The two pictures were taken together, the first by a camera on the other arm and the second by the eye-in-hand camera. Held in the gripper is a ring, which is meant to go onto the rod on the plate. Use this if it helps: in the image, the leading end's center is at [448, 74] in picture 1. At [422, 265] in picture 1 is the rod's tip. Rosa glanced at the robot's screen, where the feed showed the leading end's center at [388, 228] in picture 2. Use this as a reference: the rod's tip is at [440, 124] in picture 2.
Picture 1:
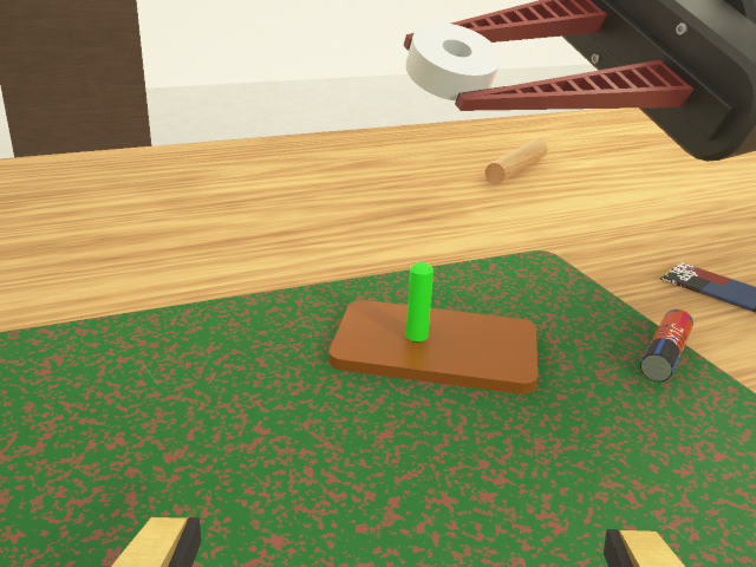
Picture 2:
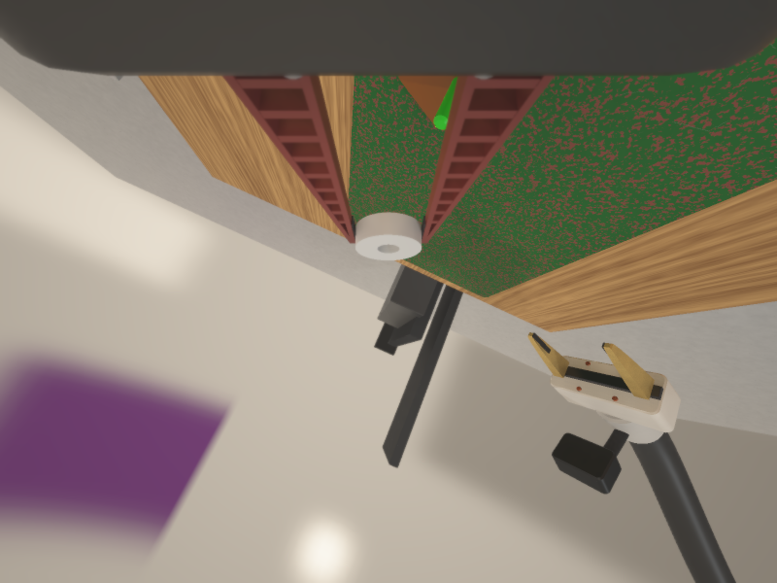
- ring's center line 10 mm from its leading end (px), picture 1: [455, 52]
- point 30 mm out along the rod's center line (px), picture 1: [426, 202]
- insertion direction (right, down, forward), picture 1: [-0.04, 0.89, 0.46]
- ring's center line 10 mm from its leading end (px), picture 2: [388, 245]
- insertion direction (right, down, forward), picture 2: [0.39, -0.88, 0.26]
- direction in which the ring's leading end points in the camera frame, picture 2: [0.00, -0.97, 0.25]
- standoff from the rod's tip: 84 mm
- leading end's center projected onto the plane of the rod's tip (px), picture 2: [441, 116]
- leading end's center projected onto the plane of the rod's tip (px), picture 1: [432, 262]

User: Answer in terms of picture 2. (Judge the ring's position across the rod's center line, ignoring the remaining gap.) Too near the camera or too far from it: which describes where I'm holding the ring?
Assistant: Too near the camera.

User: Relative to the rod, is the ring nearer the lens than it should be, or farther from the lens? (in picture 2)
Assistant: Nearer

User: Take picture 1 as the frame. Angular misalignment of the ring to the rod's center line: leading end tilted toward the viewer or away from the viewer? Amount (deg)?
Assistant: 20 degrees away

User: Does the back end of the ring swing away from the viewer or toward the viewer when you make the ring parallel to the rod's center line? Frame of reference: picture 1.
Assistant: away
